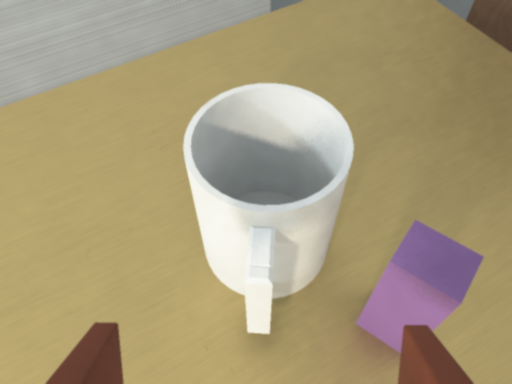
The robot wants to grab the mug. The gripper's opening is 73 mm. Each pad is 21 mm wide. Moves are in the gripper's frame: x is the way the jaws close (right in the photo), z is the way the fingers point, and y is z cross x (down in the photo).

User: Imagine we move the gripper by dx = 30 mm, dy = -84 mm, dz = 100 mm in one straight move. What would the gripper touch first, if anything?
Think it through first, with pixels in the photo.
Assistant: Path of the gripper's tip: (260, 359) to (330, 46)
Height above the table: 143 mm to 143 mm
Nothing is in the way.
Answer: Nothing
